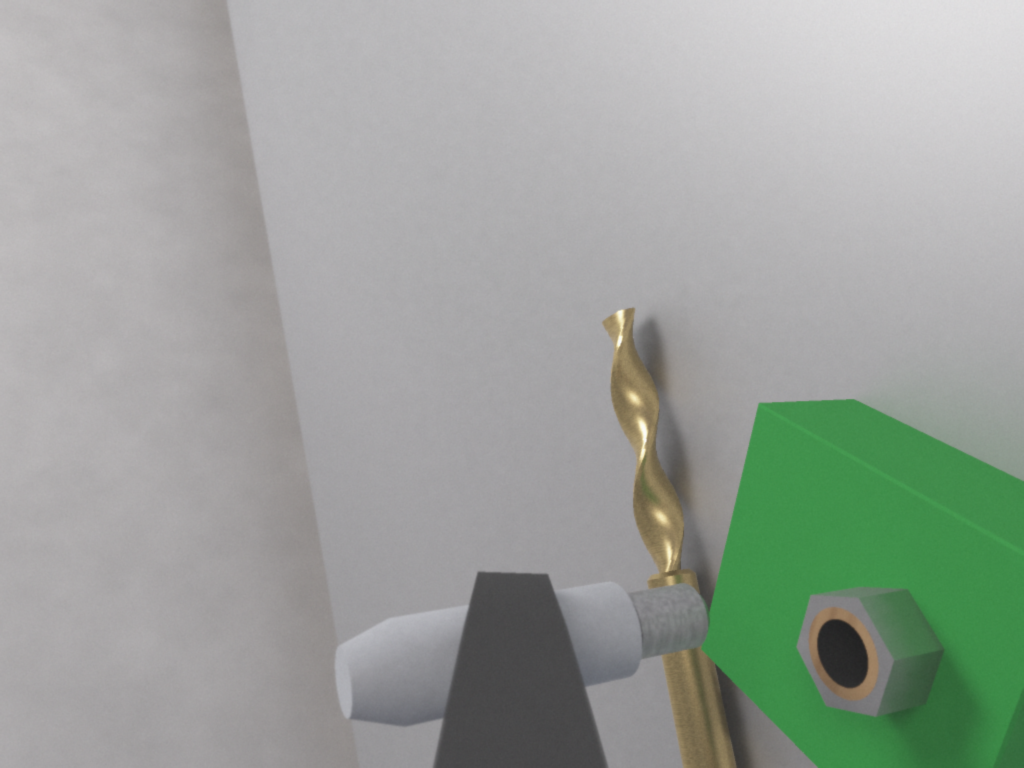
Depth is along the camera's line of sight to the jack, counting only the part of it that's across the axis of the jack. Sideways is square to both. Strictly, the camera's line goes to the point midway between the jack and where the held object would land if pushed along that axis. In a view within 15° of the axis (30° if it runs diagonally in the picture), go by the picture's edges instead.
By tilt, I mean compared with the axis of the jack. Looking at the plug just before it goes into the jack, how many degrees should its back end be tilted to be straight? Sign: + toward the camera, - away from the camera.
+2°
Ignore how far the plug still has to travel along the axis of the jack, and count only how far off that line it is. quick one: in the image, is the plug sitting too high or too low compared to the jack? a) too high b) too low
a
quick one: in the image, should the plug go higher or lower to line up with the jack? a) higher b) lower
b
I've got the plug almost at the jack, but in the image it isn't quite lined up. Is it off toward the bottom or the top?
top
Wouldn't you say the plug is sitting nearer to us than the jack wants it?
No
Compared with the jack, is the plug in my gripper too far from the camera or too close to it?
It's too far from the camera.
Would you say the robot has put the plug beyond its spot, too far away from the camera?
Yes
